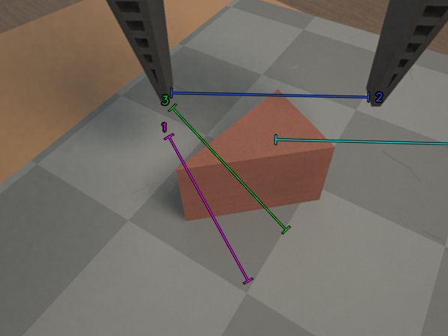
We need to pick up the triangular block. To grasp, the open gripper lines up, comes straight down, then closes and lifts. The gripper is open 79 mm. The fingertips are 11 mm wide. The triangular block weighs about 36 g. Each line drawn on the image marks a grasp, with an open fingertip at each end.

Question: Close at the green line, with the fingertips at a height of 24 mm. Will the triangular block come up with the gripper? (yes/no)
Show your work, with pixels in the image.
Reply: Open fingertips: (172, 107) and (286, 229)
Way in: clear.
The fingers overlap it by 12 mm from their tips.
Width at the pads: 18 mm
Once gripped, the pads press on it about 20° from head-on.
Weight: about 36 g
Center of mass: (262, 161), 16 mm horizontally from the middle of where it's gripped
The pads can hold that.
Answer: yes
